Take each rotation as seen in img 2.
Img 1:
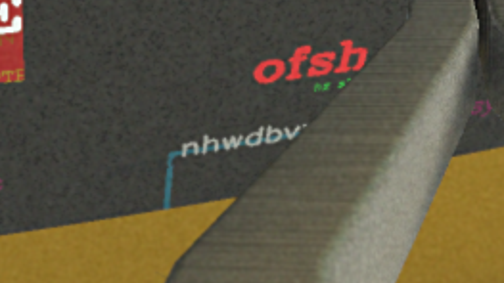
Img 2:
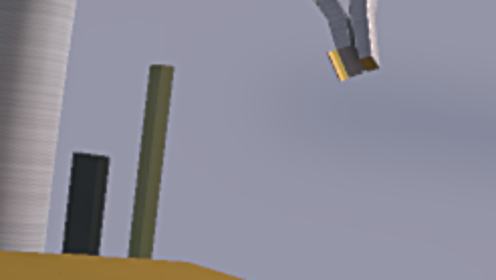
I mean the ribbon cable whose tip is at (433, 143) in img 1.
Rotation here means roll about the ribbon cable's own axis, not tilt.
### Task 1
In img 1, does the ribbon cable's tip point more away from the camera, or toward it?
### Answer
away
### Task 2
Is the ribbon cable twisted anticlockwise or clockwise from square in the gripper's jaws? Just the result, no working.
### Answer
anticlockwise
